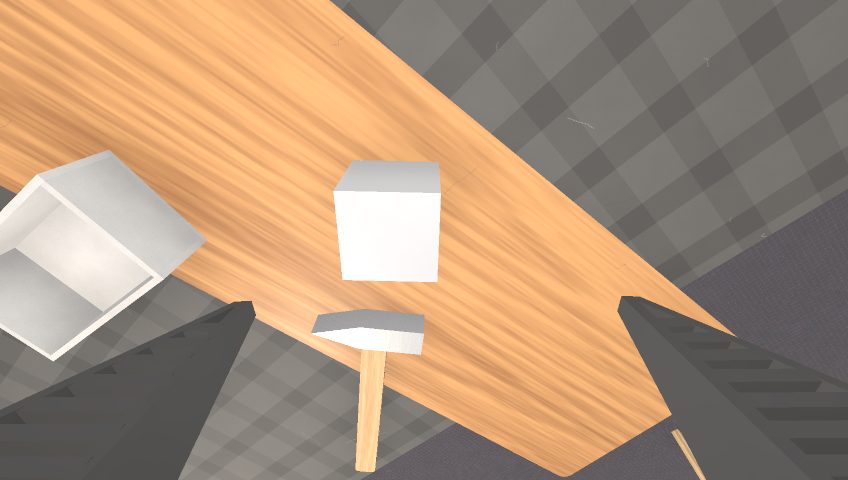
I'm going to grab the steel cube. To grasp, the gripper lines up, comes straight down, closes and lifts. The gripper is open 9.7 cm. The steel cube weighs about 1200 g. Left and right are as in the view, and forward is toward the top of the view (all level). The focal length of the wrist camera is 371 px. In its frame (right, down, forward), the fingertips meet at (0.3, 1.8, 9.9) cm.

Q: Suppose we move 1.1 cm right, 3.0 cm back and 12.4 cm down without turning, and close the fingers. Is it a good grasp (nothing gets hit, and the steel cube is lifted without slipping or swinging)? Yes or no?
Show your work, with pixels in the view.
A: Open fingertips: (368, 216) and (530, 213)
Their height above the table: 2.3 cm
Way in: a finger hits the steel cube at (360, 244).
Answer: No

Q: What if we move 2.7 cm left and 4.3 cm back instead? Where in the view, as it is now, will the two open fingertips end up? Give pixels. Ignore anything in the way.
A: (200, 412) and (500, 410)

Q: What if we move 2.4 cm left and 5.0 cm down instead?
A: (244, 226) and (496, 221)

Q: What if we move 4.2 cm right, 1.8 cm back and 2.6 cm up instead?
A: (405, 442) and (839, 441)
